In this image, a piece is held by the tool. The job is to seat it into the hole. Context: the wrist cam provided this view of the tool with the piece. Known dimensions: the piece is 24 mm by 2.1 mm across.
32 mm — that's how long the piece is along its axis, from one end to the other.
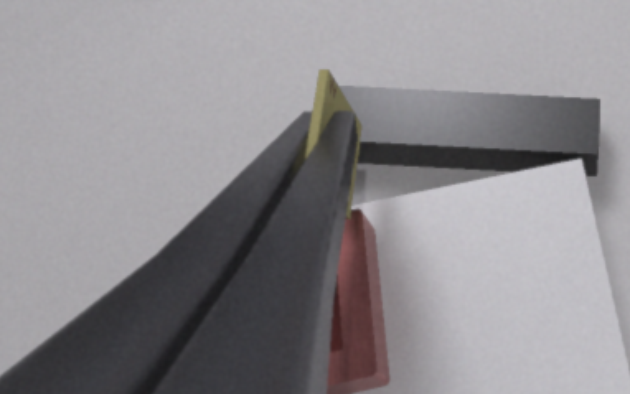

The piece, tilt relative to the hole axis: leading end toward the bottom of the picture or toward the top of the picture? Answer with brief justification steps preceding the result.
Leading end at x=352, y=171
30 mm back along its center line: x=318, y=123
If it were straight, that would be at x=317, y=119
The difference has a component of 4.4 px toward the bottom of the picture
At about 4.33 px/mm, that's 4.4 / 4.33 = 1.0 mm
Its back end leans asin(1.0 / 30) = 2° that way, so its leading end points toward the top of the picture
So: Up

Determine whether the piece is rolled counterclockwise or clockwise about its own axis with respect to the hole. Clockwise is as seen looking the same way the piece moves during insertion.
Clockwise

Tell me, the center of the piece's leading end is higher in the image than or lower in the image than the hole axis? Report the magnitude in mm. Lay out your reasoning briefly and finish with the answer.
Leading end at x=352, y=171, hole at x=331, y=295
Gap along the axis ≈ 3.0 mm
Pushed straight in, it lands at x=355, y=175
Its miss has a component of 120.6 px toward the top of the picture
Scale that way ≈ 4.13 px/mm
Offset = 120.6 / 4.13 = 29.2 mm
So: 29.2 mm higher

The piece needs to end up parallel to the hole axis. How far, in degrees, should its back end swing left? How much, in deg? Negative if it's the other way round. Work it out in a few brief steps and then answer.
Leading end at x=352, y=171
30 mm back along its center line: x=318, y=123
If it were straight, that would be at x=317, y=119
The difference has a component of 1.1 px right
At about 4.69 px/mm, that's 1.1 / 4.69 = 0.2 mm
Its back end leans asin(0.2 / 30) = 0° that way
So: 0

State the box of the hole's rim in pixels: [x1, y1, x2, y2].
[322, 243, 341, 350]

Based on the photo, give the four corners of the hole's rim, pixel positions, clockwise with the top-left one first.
x=322, y=245, x=333, y=243, x=341, y=348, x=329, y=350
